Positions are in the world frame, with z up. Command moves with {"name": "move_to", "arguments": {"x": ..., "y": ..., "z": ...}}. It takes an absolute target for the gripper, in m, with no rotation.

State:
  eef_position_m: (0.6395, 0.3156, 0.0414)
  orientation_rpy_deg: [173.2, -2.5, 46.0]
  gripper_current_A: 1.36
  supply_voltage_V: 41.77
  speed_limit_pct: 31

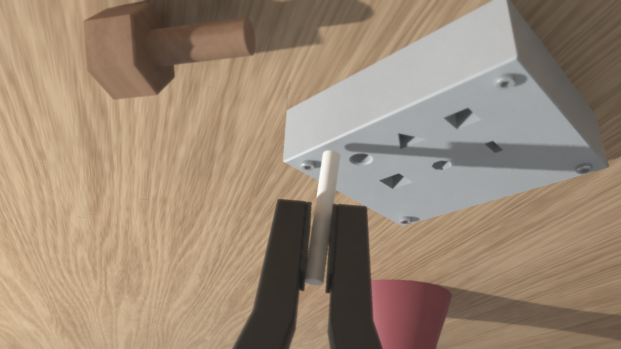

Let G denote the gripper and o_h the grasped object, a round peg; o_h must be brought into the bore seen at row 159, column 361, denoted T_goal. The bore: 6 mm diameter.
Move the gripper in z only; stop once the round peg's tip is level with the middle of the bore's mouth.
{"name": "move_to", "arguments": {"x": 0.6395, "y": 0.3156, "z": 0.0384}}

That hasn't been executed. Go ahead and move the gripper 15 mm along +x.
{"name": "move_to", "arguments": {"x": 0.6545, "y": 0.3156, "z": 0.0414}}
